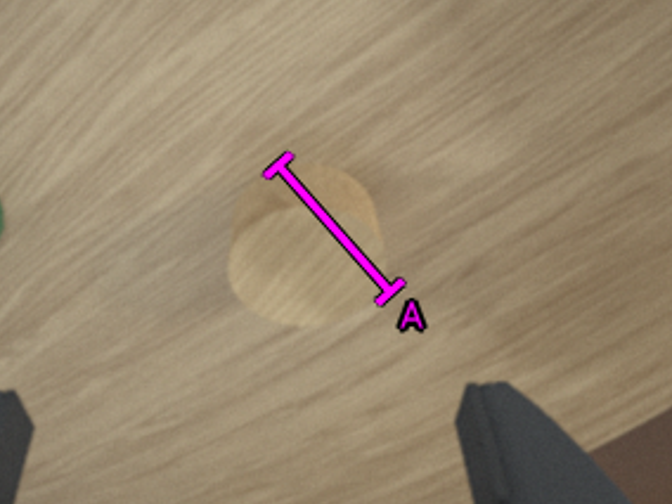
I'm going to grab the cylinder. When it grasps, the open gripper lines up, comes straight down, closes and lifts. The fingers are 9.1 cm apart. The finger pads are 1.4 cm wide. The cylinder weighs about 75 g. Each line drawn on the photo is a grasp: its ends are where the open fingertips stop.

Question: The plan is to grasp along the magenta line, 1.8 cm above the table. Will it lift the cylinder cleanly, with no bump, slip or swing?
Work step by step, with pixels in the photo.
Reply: Open fingertips: [278, 165] and [390, 291]
Way in: clear.
The fingers overlap it by 1.5 cm from their tips.
Width at the pads: 6.5 cm
Once gripped, the pads press on it about 20° from head-on.
Weight: about 75 g
Center of mass: [305, 247], 1.7 cm horizontally from the middle of where it's gripped
The pads can hold that.
Answer: Yes.
